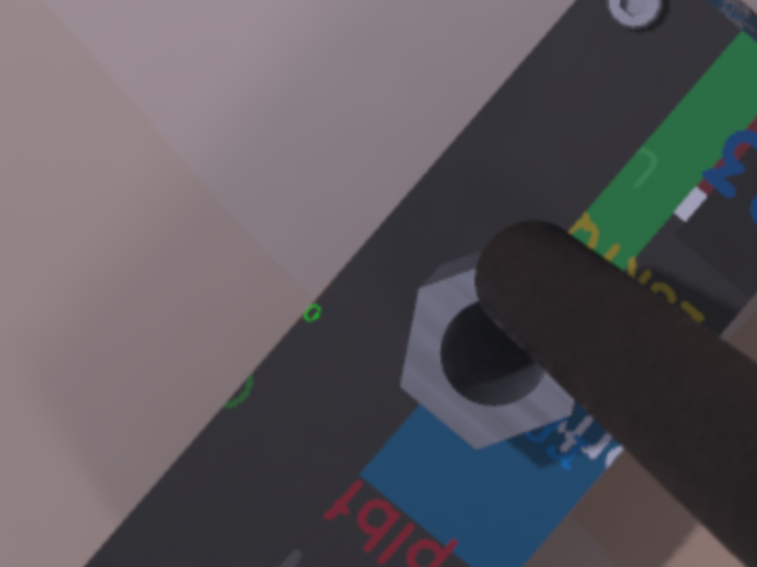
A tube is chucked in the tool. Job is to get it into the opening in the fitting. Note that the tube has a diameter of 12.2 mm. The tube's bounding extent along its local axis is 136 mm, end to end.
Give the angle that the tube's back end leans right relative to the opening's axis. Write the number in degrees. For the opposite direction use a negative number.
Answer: +21
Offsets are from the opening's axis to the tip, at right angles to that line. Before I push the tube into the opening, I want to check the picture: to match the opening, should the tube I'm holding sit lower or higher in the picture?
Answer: lower
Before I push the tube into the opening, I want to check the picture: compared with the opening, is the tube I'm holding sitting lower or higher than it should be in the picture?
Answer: higher
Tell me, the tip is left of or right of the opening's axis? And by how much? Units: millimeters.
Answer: 5 mm right
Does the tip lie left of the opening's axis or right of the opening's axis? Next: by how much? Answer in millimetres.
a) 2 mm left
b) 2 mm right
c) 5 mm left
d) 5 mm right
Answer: d
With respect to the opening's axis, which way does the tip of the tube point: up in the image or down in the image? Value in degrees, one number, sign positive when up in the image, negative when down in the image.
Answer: -1
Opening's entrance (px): (495, 352)
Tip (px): (530, 275)
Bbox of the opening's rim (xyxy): [440, 298, 550, 406]
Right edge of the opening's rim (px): (550, 351)
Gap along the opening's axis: 10 mm
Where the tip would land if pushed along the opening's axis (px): (543, 256)
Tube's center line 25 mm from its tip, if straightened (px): (493, 329)
